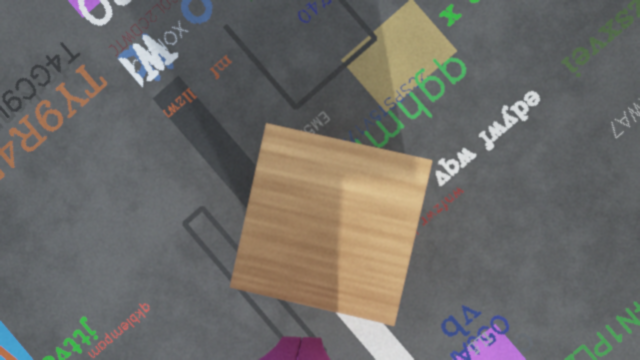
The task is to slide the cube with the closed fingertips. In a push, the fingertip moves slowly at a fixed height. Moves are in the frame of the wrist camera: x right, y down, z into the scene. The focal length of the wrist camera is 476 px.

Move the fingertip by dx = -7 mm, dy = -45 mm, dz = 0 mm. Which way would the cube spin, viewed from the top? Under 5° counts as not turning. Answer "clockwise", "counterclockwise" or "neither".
clockwise

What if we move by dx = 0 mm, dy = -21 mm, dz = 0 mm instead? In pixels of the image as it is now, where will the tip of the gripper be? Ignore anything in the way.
(301, 278)

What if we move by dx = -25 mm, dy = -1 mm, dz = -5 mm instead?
(216, 349)
